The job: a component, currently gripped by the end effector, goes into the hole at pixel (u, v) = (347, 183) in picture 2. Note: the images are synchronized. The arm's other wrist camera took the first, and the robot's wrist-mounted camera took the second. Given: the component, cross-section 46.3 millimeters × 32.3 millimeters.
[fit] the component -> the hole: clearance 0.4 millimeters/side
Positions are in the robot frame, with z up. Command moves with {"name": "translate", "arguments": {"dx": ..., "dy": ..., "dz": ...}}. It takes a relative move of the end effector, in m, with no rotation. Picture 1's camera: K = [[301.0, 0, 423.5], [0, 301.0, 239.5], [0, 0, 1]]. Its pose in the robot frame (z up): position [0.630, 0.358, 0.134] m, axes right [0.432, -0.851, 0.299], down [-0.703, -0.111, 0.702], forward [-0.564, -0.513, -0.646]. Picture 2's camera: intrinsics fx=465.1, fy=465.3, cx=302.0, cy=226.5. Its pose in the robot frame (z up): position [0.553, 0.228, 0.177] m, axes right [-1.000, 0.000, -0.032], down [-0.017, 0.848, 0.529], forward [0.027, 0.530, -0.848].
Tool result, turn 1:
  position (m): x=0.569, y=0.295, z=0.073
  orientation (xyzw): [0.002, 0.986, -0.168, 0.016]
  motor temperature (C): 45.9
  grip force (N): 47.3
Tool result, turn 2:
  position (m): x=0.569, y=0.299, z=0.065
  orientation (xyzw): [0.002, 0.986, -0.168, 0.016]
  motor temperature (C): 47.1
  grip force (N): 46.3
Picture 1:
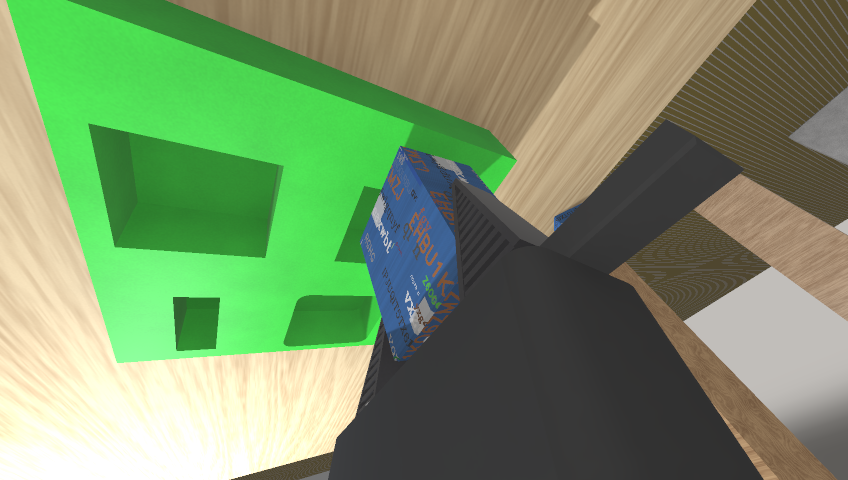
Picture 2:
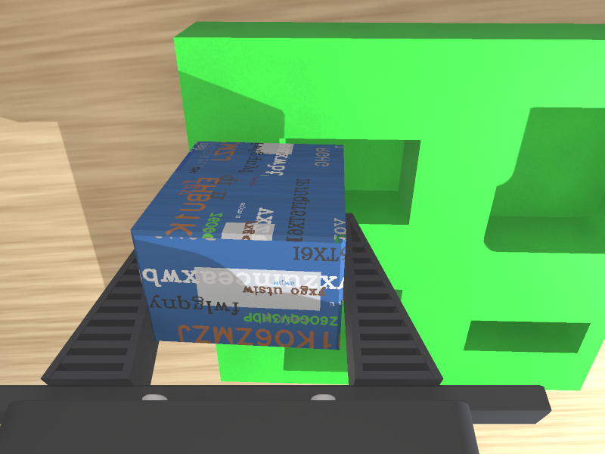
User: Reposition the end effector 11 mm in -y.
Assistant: {"name": "translate", "arguments": {"dx": 0.000, "dy": -0.011, "dz": 0.000}}
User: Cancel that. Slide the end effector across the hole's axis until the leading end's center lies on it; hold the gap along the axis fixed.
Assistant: {"name": "translate", "arguments": {"dx": -0.026, "dy": 0.002, "dz": 0.000}}
